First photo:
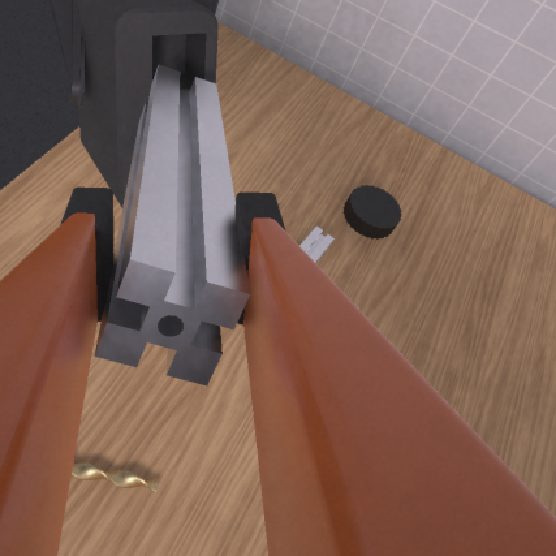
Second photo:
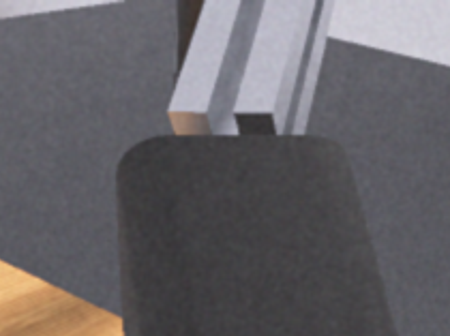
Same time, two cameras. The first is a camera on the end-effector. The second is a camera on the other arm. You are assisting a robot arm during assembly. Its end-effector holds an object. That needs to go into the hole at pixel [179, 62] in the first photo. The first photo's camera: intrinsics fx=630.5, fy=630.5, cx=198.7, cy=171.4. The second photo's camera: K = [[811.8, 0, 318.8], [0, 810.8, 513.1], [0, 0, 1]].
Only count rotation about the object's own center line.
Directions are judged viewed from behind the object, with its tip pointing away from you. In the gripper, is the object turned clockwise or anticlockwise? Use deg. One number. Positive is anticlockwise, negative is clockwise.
-17
